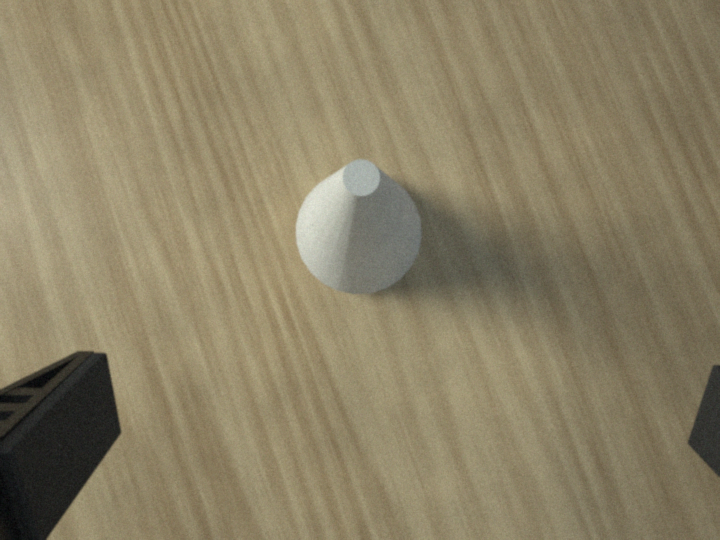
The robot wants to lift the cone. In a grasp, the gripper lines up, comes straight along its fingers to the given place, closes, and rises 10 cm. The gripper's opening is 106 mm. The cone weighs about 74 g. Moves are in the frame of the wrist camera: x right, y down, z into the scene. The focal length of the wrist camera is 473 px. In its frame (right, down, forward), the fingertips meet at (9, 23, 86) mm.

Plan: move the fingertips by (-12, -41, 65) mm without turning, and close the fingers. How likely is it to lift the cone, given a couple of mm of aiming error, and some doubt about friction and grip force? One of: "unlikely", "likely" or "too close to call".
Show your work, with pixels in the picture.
Open fingertips: (184, 211) and (515, 218)
Their height above the table: 56 mm
Way in: clear.
The fingers overlap it by 23 mm from their tips.
Width at the pads: 23 mm
Once gripped, the pads press on it about 15° from head-on.
Weight: about 74 g
Center of mass: (359, 220)
The pads can hold that.
Answer: likely
